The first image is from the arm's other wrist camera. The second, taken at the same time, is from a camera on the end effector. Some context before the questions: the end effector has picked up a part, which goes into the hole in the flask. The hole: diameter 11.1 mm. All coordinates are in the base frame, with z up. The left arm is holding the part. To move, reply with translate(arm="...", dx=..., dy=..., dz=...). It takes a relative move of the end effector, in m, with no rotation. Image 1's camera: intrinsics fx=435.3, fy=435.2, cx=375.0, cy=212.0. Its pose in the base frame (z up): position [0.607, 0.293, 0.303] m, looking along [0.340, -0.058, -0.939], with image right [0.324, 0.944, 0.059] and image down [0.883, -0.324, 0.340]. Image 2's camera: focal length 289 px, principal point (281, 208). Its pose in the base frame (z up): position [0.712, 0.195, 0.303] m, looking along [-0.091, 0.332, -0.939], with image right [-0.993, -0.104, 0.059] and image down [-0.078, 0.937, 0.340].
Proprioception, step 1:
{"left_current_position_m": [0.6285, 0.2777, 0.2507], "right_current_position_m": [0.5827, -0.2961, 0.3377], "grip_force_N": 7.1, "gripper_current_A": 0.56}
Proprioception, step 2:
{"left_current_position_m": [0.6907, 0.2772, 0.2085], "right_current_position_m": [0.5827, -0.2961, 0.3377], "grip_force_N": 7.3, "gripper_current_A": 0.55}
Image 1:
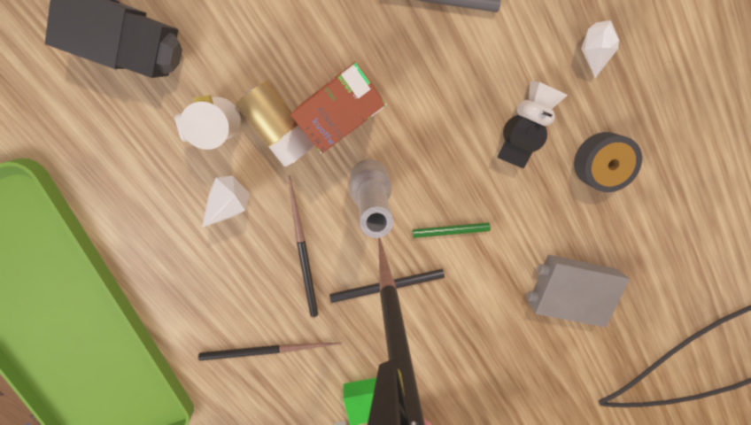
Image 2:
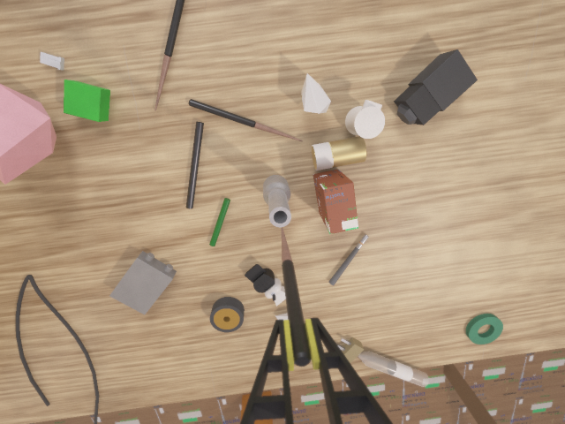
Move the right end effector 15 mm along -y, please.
translate(arm="right", dx=0.0000, dy=-0.0150, dz=0.0000)

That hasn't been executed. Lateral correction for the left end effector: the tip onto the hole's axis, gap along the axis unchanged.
translate(arm="left", dx=0.0000, dy=0.0000, dz=0.0000)
